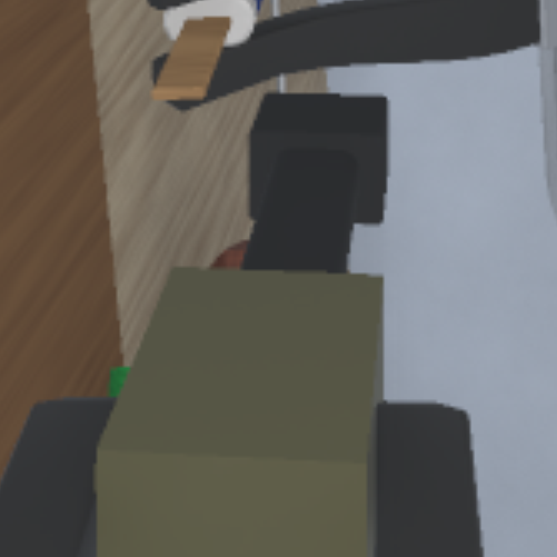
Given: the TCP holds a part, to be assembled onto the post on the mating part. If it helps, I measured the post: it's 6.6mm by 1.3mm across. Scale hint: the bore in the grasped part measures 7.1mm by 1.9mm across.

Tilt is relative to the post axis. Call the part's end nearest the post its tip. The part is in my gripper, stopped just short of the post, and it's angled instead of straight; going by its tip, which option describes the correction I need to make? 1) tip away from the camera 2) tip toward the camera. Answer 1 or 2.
2
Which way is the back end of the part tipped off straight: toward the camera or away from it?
The back end is tipped toward the camera.
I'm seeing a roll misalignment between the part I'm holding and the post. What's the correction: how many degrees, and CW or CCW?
3° CCW
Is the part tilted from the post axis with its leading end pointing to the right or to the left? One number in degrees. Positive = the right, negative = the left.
2
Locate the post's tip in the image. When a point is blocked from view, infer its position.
(178, 93)
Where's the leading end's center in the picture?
(325, 134)
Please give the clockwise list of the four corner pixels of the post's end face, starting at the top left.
(151, 89), (204, 87), (205, 98), (151, 100)
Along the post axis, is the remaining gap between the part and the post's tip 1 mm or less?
Yes
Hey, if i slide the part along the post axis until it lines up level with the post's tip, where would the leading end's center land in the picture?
(325, 131)
